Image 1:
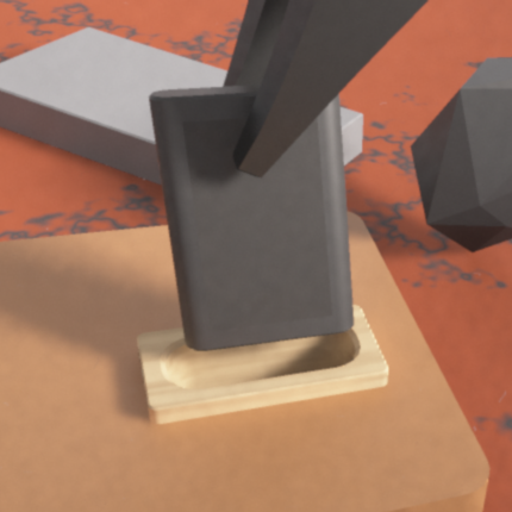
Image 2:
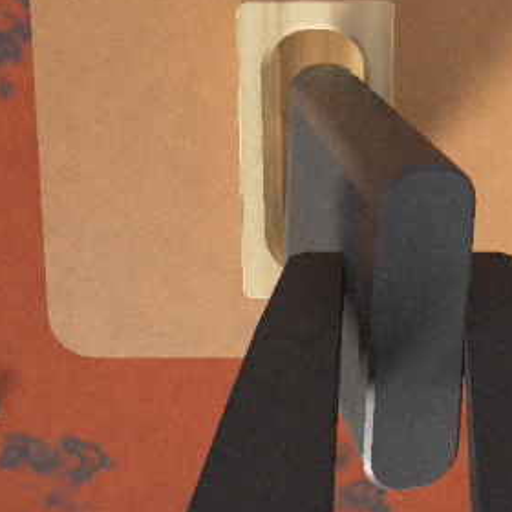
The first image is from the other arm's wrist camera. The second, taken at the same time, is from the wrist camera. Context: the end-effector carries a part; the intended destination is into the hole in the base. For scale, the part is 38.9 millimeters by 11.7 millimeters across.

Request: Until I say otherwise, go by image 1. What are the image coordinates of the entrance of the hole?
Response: [263, 351]

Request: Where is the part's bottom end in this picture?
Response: [271, 333]

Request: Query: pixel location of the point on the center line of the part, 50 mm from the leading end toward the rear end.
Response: [248, 117]

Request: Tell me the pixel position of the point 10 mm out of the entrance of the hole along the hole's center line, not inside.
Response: [261, 318]

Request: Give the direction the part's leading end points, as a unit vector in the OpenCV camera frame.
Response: [0.01, 0.91, 0.41]

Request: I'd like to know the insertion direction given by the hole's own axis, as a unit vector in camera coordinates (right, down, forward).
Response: [-0.11, 0.76, 0.64]

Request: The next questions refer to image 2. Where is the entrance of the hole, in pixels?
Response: [316, 153]

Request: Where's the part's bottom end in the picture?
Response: [319, 174]

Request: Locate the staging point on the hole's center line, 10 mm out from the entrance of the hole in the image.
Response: [311, 173]

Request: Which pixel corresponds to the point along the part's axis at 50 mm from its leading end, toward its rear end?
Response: [406, 308]

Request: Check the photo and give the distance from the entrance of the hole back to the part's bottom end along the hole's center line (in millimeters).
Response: 4 mm

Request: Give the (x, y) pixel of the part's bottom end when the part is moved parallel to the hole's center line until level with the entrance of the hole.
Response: [321, 165]

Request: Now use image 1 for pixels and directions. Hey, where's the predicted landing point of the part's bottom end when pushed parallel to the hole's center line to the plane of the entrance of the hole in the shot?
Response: [272, 348]

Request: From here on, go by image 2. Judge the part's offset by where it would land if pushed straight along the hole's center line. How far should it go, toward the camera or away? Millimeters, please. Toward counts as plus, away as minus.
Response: +2 mm

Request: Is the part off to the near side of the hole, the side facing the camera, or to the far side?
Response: far

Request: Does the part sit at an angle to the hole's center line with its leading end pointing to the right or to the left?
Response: left

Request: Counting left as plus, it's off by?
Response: -1 mm

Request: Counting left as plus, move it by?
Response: 1 mm

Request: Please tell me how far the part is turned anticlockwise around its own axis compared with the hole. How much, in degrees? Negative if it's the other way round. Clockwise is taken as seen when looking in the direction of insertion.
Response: -4

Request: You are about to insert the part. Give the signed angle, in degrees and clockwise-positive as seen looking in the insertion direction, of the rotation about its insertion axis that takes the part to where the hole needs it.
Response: -4°

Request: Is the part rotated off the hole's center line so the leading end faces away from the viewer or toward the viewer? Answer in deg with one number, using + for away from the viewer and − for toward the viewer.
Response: +5

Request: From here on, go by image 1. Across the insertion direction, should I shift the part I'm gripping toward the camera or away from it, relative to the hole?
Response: I should shift it toward the camera.
